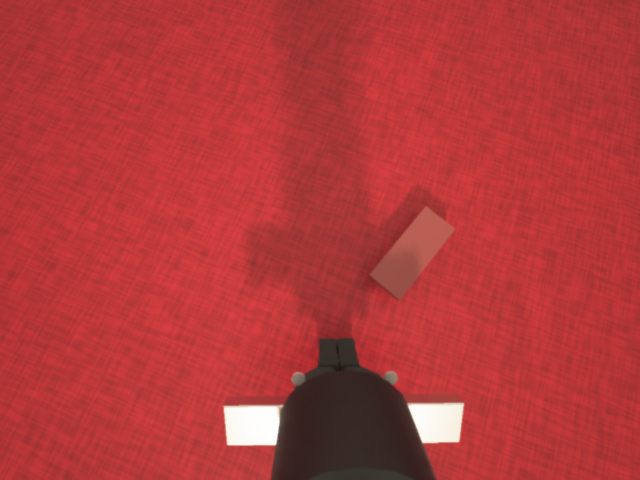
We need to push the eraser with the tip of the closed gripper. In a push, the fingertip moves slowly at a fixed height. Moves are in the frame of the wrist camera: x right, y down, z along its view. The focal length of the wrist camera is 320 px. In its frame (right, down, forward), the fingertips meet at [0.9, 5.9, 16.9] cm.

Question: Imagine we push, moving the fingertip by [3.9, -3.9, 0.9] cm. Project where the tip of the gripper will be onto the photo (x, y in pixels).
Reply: [404, 277]

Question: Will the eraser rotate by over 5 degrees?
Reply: Yes.
